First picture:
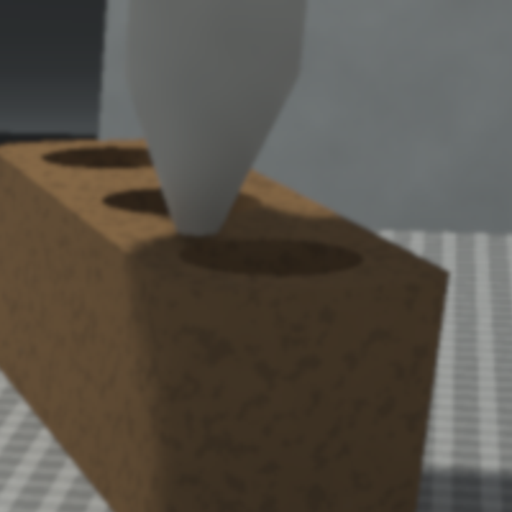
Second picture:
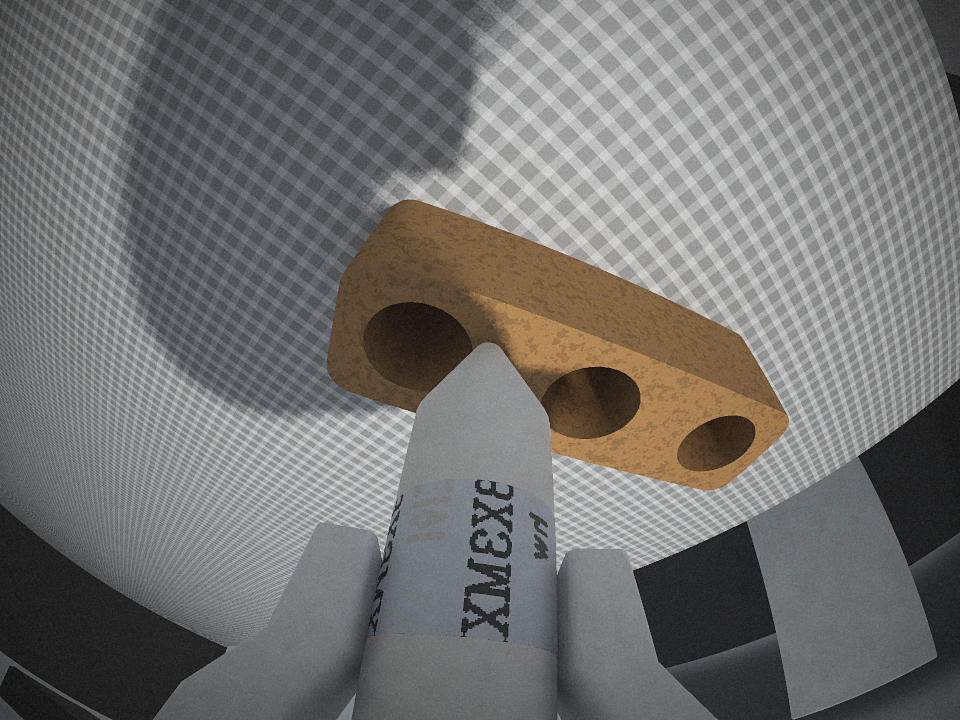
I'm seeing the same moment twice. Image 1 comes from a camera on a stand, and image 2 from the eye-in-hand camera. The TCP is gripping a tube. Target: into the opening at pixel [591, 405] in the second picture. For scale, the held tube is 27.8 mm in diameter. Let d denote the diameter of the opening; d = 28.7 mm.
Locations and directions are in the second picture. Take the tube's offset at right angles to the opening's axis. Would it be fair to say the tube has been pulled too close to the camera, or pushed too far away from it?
pulled
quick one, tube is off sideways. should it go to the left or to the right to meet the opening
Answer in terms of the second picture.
to the right
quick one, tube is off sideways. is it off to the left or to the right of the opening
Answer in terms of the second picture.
to the left
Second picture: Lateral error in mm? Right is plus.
-26 mm
